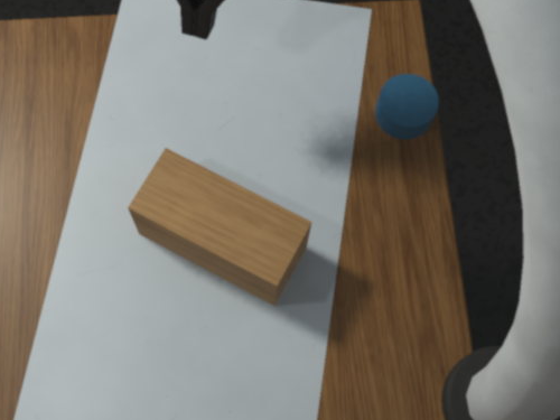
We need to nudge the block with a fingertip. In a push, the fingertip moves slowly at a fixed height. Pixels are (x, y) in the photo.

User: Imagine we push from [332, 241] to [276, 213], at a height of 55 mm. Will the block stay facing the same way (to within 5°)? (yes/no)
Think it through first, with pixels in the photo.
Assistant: In the photo, it goes mostly left.
The center of mass is at [221, 228]. Projected to the push's height, it's at [220, 220].
The push's line passes above the center of mass.
Pushing left, above the center of mass, turns it counterclockwise.
Answer: no
